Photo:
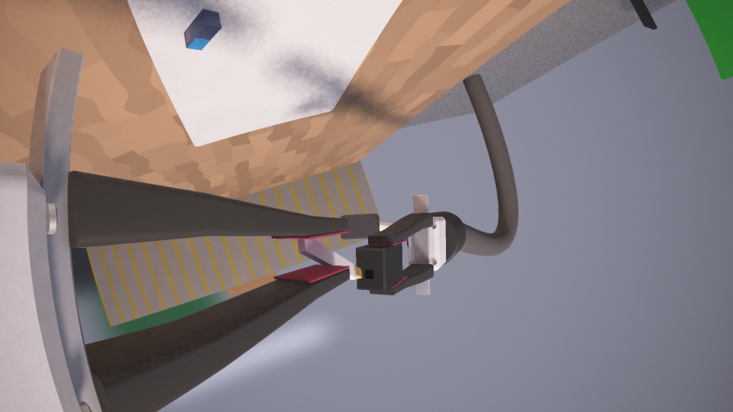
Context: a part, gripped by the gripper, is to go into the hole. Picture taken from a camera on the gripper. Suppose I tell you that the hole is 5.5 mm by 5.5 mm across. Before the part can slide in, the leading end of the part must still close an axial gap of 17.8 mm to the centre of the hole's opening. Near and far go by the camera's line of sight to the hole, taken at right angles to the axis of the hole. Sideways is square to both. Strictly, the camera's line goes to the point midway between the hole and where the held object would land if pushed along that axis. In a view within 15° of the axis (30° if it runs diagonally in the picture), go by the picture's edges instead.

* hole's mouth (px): (369,274)
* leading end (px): (357,274)
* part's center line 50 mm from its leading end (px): (313,249)
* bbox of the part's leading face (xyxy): [352, 269, 362, 279]
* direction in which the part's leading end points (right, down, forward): [0.34, 0.38, 0.86]
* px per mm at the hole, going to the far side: 1.5
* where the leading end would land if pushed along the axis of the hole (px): (369,268)
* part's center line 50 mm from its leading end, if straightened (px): (308,296)

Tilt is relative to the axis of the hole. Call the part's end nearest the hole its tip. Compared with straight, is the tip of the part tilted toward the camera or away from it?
The tip is tilted 11.7° away from the camera.

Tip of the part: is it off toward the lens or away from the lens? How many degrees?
Away from the lens, 11.7°

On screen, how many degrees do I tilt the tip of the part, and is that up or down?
19.4°, up

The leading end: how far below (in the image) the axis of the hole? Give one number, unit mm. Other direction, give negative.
-2.8

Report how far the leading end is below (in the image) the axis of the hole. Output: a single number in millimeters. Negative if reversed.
-2.8

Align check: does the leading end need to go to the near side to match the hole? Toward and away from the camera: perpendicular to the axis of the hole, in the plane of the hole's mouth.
no

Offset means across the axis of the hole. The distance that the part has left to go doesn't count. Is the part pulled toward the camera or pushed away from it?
pulled

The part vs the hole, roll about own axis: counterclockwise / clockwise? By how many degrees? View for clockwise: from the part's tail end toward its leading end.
Can't tell exactly from this view: somewhere between 9.0° clockwise and 22.0° counterclockwise. I'd look again from closer, or from another side.

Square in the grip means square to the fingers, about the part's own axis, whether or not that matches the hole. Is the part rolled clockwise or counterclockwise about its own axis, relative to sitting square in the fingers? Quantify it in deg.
Can't tell exactly from this view: probably between 11.0° clockwise and 20.0° counterclockwise. A closer look or another angle would help.
